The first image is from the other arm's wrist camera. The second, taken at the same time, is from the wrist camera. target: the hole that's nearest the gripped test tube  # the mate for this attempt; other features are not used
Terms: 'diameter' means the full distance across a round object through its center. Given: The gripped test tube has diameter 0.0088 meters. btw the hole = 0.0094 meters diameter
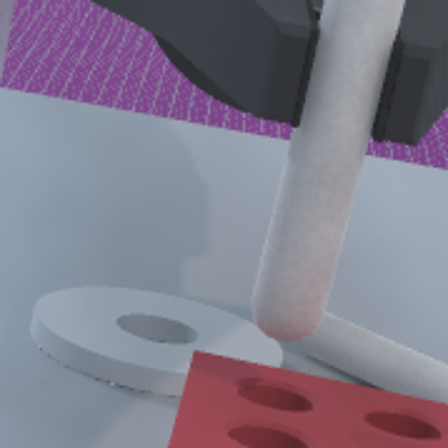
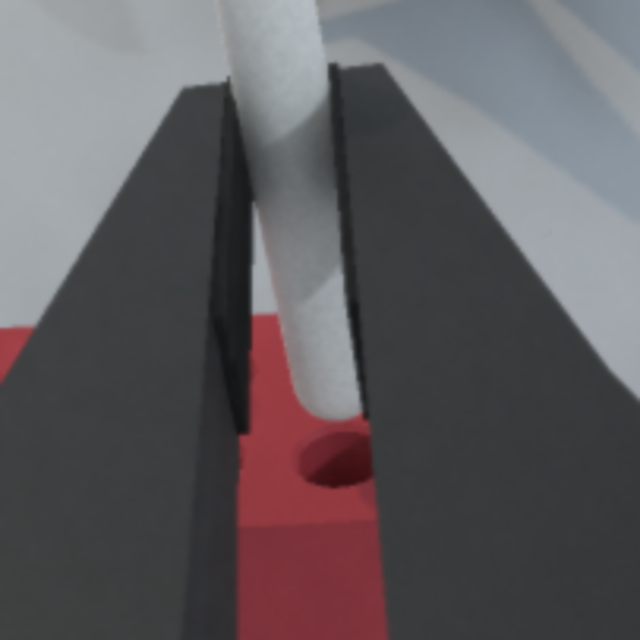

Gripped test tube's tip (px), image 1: (279, 339)
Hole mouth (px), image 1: (275, 394)
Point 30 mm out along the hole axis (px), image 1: (329, 157)
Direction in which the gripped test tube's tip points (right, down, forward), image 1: [-0.17, 0.93, 0.32]
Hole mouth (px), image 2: (340, 454)
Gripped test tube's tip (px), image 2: (341, 410)
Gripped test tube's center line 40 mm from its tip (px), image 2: (277, 70)
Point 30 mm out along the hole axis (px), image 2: (302, 220)
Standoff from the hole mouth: 7 mm
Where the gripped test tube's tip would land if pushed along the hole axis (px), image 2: (349, 458)
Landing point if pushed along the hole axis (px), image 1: (268, 390)
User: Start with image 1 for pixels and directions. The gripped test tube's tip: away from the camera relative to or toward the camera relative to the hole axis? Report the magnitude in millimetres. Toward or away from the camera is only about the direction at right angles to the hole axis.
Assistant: Away, 1 mm
